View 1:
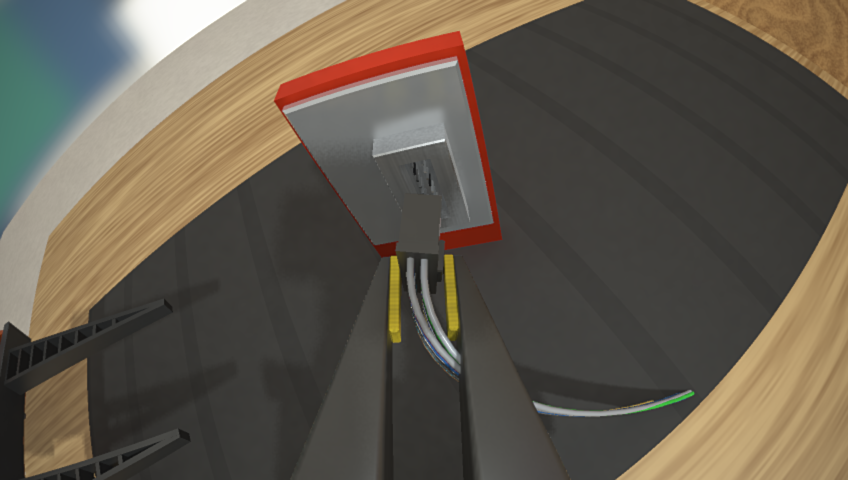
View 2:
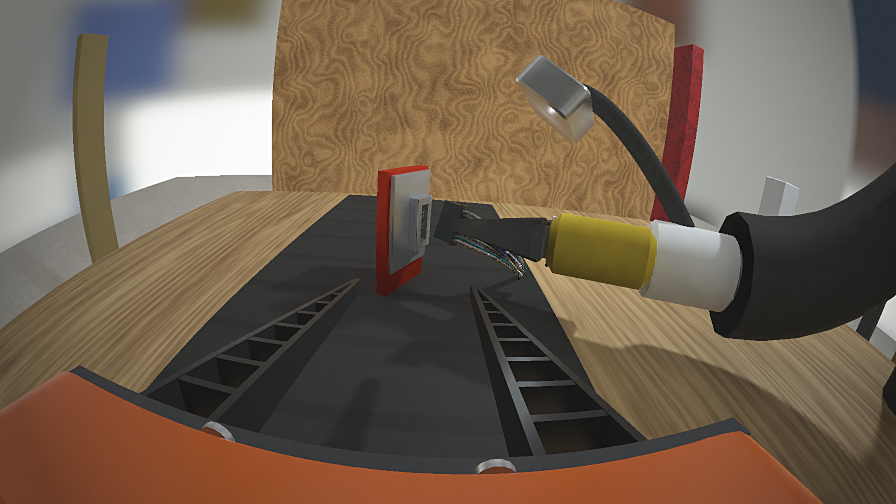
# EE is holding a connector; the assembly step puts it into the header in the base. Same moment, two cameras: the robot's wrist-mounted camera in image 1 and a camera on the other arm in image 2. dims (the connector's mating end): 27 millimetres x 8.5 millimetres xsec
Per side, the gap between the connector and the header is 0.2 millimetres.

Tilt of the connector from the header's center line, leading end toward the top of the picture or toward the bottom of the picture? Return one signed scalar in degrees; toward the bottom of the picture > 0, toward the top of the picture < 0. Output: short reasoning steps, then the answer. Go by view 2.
Leading end at (442, 218)
10 mm back along its center line: (453, 223)
If it were straight, that would be at (455, 221)
The difference has a component of 2.2 px toward the bottom of the picture
At about 1.45 px/mm, that's 2.2 / 1.45 = 1.5 mm
Its tail end leans asin(1.5 / 10) = 9° that way, so its leading end points toward the top of the picture
Answer: -9
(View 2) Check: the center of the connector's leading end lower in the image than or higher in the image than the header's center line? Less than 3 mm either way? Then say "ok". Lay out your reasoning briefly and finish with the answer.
Leading end at (442, 218), header at (424, 222)
Gap along the axis ≈ 14.2 mm
Pushed straight in, it lands at (424, 215)
Its miss has a component of 7.9 px toward the top of the picture
Scale that way ≈ 1.38 px/mm
Offset = 7.9 / 1.38 = 5.7 mm
Answer: Higher
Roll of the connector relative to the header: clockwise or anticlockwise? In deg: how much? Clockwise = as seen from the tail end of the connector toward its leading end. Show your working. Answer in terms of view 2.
Across its leading end, its midline runs from (436, 236) to (448, 200)
Matched to the header, that would run from (439, 236) to (445, 200)
So it's rolled about 14° clockwise
Answer: Clockwise, 14°
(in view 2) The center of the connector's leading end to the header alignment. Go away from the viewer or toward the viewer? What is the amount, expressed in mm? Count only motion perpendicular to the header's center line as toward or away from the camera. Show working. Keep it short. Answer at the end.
View 2: leading end at (442, 218), header at (424, 222)
View 1: leading end at (424, 221), header at (426, 193)
Let g be the gap along the axis, d the offset away from view 2's camera, and s the offset downward in view 2
s ≈ -5.7 mm
In view 2 it looks 11.8 mm out along the axis: 0.89 g + 0.46 d + 0.01 s = 11.8
In view 1 it looks -1.1 mm across the axis (right is positive): 0.99 d - 0.1 s = -1.1
Solving: g = 14.2 mm, d = -1.7 mm
Answer: Away, 1.7 mm
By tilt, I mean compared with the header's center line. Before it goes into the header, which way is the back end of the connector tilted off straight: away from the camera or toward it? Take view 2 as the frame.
The back end is tilted 7° toward the camera.
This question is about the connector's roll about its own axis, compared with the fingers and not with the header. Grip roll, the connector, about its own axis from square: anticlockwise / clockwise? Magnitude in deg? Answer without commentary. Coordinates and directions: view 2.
0°
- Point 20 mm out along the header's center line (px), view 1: (430, 251)
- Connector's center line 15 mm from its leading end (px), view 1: (418, 275)
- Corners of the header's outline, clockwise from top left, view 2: (422, 205), (428, 203), (425, 239), (419, 242)
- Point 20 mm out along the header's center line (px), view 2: (448, 228)
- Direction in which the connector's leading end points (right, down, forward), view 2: [-0.80, -0.38, 0.46]
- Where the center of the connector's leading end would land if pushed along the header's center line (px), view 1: (422, 180)
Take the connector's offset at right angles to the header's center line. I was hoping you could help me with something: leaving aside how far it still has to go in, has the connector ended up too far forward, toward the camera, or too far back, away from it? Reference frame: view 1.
forward
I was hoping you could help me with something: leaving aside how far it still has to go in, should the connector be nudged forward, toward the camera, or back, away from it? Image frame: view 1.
back
